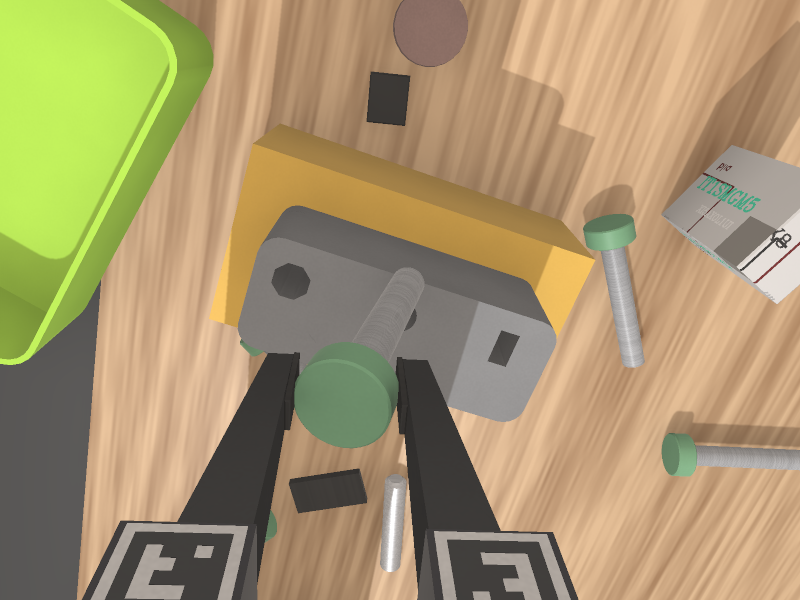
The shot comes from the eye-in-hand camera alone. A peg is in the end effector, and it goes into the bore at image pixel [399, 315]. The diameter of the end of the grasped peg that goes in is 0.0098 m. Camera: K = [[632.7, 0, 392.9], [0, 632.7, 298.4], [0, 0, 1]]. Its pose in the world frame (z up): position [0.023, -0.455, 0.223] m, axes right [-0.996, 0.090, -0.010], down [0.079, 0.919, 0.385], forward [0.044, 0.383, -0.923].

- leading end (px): (408, 282)
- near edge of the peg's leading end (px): (408, 267)
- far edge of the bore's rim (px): (399, 331)
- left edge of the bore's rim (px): (382, 316)
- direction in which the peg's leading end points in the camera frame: [0.22, -0.38, 0.90]
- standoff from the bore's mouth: 0.4 cm
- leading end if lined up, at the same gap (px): (399, 320)
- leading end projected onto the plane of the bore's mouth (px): (408, 278)
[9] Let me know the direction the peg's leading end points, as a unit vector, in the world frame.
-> [-0.20, 0.02, -0.98]
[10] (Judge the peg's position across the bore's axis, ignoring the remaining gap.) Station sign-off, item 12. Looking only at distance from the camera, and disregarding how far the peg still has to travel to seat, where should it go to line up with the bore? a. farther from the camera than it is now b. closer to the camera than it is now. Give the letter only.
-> a
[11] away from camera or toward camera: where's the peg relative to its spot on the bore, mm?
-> toward camera, 12 mm
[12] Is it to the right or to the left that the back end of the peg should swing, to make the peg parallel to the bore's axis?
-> right
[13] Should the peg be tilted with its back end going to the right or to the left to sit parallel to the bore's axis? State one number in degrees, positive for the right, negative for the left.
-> +11.8
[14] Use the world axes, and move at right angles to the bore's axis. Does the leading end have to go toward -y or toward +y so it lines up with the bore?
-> +y
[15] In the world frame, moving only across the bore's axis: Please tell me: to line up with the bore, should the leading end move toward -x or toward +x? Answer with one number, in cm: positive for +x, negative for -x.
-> +0.4
